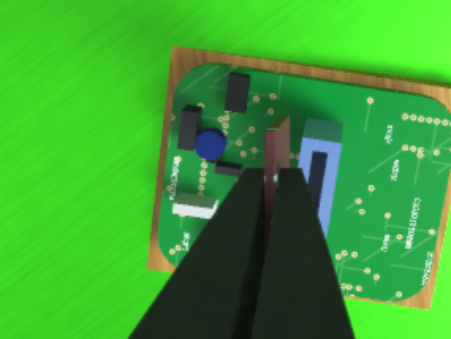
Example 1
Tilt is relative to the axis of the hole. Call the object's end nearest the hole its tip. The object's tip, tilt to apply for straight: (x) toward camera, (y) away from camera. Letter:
x

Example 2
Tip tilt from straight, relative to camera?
15° away from the camera.

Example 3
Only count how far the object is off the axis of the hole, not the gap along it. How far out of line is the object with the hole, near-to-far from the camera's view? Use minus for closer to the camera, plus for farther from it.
-9.4 mm

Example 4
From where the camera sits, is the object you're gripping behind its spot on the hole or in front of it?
In front

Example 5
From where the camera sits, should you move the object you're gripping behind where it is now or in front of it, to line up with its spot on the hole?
Behind

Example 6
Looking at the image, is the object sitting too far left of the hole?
Yes

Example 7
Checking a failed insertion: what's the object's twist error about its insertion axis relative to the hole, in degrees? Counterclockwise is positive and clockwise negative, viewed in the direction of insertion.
9°

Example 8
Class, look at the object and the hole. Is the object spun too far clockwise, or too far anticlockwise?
anticlockwise

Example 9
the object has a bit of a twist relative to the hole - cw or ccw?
ccw
